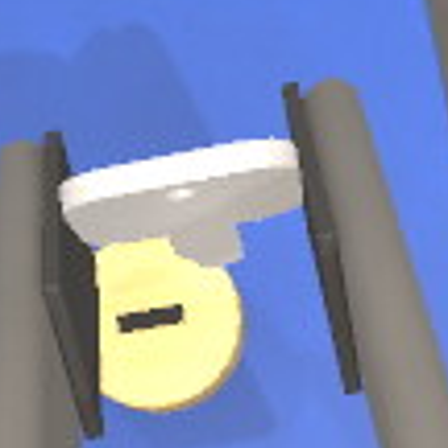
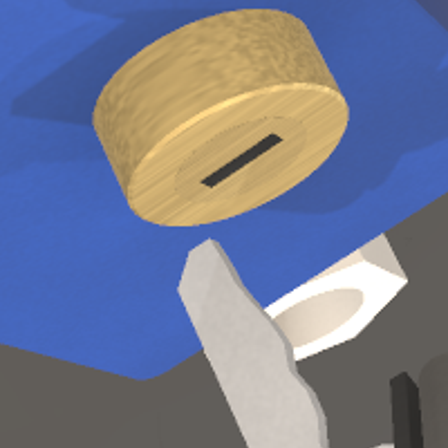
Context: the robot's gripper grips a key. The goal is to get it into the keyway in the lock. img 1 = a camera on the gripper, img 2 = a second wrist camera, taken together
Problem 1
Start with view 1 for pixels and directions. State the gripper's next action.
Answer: Move the key 9 mm left and 7 mm down in the image. Then slide it straight in.
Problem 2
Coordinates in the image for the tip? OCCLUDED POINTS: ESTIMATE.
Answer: (212, 260)
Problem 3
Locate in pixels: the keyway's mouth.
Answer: (150, 318)
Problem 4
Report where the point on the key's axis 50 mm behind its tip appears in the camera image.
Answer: (177, 177)
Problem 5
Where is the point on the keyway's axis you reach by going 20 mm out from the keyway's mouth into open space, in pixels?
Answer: (132, 300)
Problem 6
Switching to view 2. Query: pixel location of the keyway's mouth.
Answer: (241, 160)
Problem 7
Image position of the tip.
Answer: (204, 246)
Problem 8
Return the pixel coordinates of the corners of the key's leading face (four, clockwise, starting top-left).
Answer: (189, 251), (209, 238), (218, 242), (198, 254)
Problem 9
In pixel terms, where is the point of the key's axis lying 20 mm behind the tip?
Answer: (280, 411)
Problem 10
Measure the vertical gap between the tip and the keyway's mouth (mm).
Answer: 3 mm
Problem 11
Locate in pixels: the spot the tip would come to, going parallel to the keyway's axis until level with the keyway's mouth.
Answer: (193, 223)
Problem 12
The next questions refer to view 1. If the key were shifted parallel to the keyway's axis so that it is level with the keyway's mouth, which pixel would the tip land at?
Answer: (213, 263)
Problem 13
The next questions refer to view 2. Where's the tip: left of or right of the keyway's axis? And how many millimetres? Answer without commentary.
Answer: left, 7 mm
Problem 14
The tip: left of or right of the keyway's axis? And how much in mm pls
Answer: left, 7 mm
